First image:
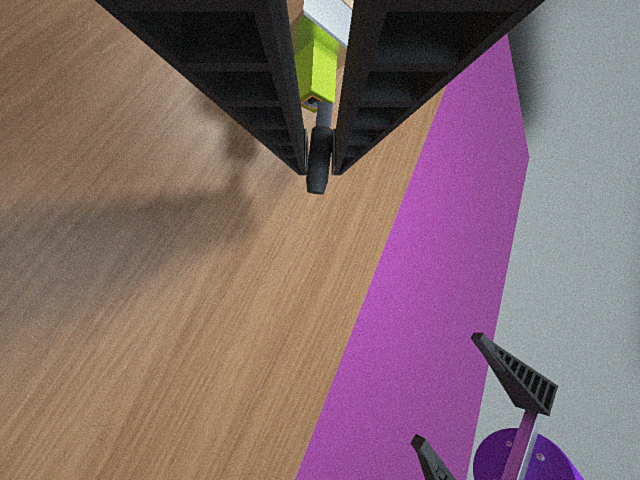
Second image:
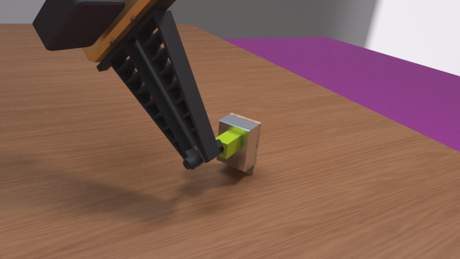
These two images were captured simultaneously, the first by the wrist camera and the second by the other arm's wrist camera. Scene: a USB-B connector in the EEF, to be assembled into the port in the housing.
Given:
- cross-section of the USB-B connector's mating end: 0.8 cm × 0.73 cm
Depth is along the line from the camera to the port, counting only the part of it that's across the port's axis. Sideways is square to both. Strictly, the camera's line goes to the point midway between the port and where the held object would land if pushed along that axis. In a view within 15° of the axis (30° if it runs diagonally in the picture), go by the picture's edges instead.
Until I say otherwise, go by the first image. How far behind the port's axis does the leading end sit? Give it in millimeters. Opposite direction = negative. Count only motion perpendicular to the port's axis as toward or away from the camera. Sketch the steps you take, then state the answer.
The first image: leading end at (325, 105), port at (313, 102)
The second image: leading end at (219, 143), port at (219, 149)
Let g be the gap along the axis, d the offset away from the first image's camera, and s the offset to the right in the first image
s ≈ 6.3 mm
In the first image it looks 0.8 mm out along the axis: 0.88 g + 0.48 d - 0.01 s = 0.8
In the second image it looks -4.8 mm across the axis (down is positive): 0.99 d + 0.13 s = -4.8
Solving: g = 4.1 mm, d = -5.7 mm
So: -5.7
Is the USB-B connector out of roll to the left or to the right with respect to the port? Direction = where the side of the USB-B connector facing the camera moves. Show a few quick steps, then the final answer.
Across its leading end, its midline runs from (318, 105) to (332, 106)
Matched to the port, that would run from (320, 102) to (330, 109)
So it's rolled about 41° to the left
So: left
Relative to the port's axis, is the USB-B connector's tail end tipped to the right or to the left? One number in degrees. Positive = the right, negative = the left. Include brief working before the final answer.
Leading end at (325, 105)
30 mm back along its center line: (318, 166)
If it were straight, that would be at (322, 166)
The difference has a component of 3.9 px to the left
At about 2.02 px/mm, that's 3.9 / 2.02 = 1.9 mm
Its tail end leans asin(1.9 / 30) = 4° that way, so its leading end points to the right
So: -4
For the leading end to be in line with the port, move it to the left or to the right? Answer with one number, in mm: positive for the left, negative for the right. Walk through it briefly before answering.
Leading end at (325, 105), port at (313, 102)
Gap along the axis ≈ 4.1 mm
Pushed straight in, it lands at (326, 97)
Its miss has a component of 12.5 px to the right
Scale that way ≈ 1.99 px/mm
Offset = 12.5 / 1.99 = 6.3 mm
So: 6.3
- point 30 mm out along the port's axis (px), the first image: (310, 161)
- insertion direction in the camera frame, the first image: [0.05, -1.00, -0.01]
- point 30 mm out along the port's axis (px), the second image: (199, 162)
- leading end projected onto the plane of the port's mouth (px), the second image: (221, 141)
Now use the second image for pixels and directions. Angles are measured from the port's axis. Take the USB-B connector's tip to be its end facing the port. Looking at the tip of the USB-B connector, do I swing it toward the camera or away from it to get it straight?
Away
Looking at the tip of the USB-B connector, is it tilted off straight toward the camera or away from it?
Toward
